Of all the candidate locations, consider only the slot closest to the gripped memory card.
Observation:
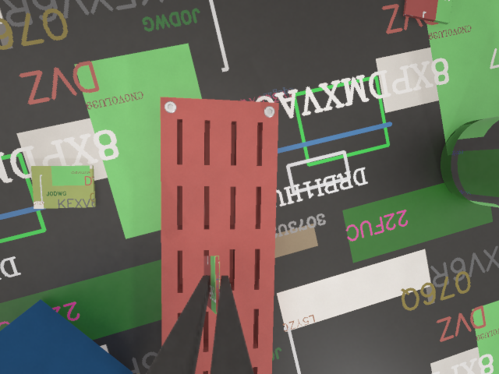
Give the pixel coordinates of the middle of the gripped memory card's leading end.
(205, 278)
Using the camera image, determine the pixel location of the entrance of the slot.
(206, 271)
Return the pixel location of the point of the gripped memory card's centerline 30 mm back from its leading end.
(216, 283)
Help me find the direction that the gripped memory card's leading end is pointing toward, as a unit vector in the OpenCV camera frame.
[-0.31, 0.22, 0.93]
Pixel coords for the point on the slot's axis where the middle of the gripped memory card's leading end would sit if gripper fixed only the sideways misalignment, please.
(205, 279)
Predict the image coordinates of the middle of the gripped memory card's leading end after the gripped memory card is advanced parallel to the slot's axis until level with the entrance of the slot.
(206, 270)
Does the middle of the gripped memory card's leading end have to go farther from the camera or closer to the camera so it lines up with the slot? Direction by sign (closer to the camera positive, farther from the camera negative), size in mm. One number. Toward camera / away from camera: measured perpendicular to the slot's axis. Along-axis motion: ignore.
-0.2
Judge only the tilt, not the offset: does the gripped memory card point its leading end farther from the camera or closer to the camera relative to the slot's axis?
Farther
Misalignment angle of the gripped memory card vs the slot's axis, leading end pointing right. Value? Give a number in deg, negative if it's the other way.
-9.1
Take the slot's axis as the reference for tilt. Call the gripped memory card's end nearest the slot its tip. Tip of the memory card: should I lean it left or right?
Right.
